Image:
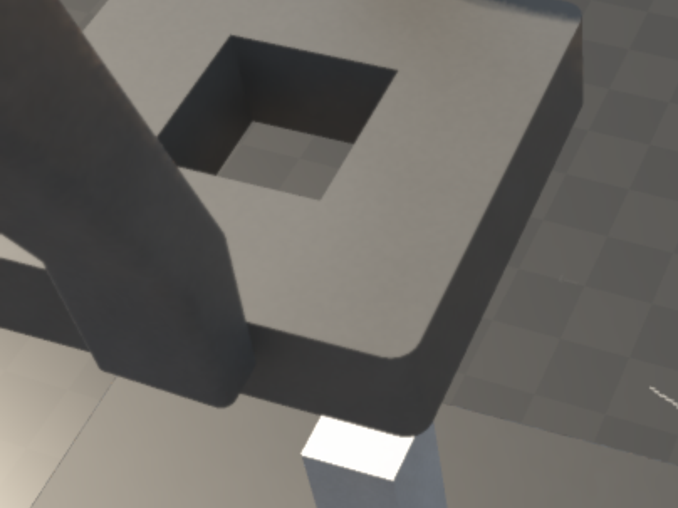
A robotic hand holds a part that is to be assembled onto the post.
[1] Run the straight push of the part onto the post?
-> Not yet. Move the part 0.25 cm right. Then slide it straight on.
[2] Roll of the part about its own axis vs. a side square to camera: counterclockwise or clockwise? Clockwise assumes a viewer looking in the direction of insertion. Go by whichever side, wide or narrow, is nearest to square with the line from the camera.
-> Clockwise
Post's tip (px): (366, 427)
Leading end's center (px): (293, 199)
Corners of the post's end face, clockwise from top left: (341, 378), (430, 401), (392, 480), (301, 454)
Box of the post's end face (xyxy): [301, 378, 430, 480]
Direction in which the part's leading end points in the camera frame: [0.03, 0.64, 0.77]
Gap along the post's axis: 4.48 cm
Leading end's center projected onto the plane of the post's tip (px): (347, 427)
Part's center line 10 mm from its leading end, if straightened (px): (278, 135)
